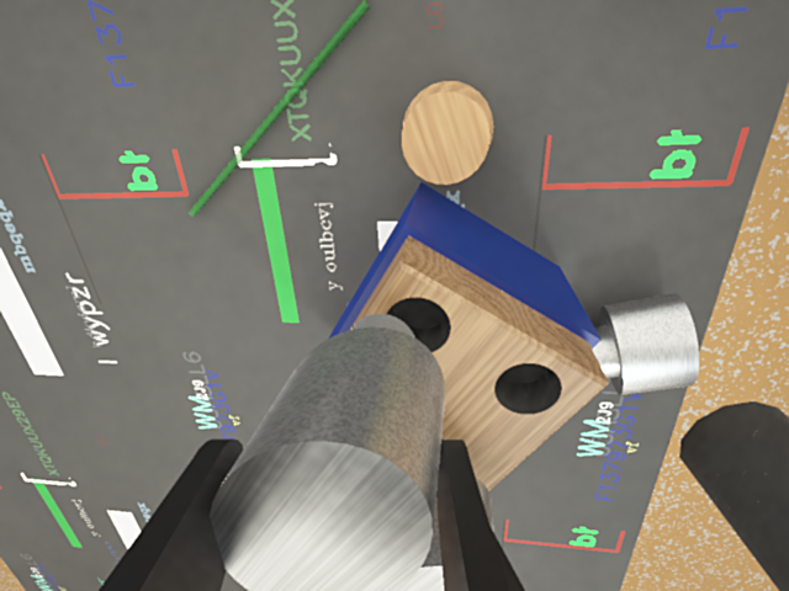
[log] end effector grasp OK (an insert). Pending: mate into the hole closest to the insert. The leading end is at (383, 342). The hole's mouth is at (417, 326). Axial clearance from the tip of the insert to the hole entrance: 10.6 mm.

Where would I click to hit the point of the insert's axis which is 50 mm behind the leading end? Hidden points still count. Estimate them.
(337, 470)
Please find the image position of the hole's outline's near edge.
(424, 298)
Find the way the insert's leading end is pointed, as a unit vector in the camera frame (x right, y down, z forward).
[0.18, -0.44, 0.88]
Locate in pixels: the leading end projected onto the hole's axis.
(414, 344)
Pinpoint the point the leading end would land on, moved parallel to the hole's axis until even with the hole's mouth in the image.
(388, 325)
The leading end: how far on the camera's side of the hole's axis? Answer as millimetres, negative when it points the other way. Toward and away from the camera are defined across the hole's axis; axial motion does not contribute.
-2
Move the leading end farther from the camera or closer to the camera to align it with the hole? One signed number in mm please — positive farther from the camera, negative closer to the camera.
-2
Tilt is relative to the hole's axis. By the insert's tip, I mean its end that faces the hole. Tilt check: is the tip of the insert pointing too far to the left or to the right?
right
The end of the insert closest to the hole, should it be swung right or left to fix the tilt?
It should be swung left.
